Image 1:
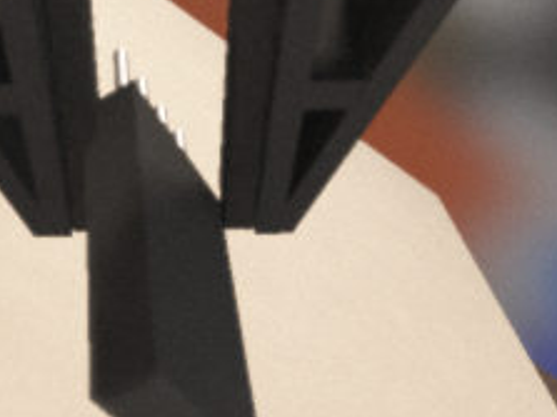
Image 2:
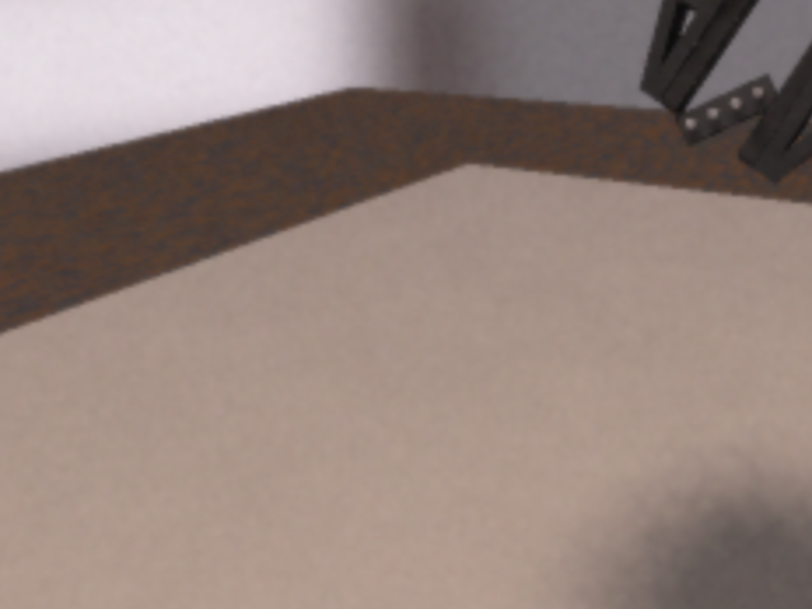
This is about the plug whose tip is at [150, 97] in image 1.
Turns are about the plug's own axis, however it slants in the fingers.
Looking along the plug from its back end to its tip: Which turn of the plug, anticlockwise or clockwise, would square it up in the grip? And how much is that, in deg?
clockwise, 30°
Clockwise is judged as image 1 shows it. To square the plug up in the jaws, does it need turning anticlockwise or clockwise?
clockwise
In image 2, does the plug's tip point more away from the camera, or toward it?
toward
